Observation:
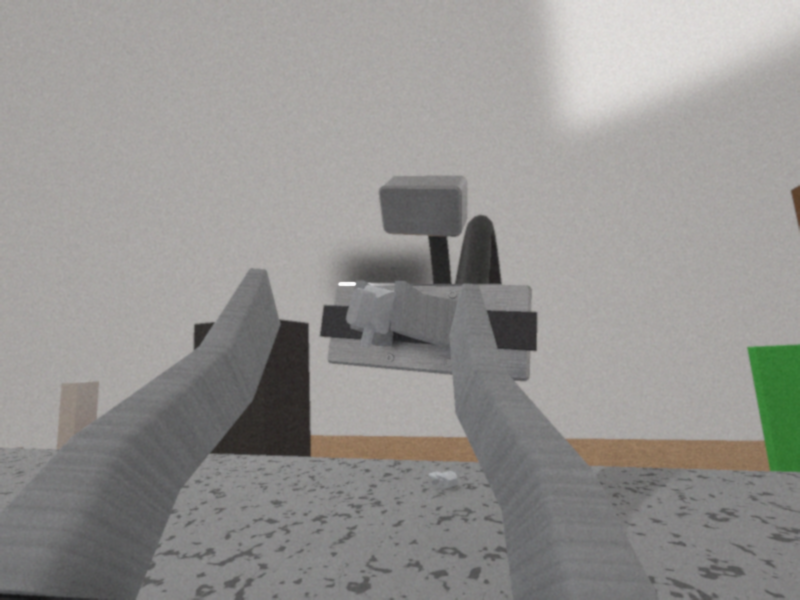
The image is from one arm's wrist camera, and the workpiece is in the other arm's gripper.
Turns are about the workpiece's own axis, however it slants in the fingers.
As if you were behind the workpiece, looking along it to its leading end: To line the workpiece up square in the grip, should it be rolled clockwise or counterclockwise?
clockwise
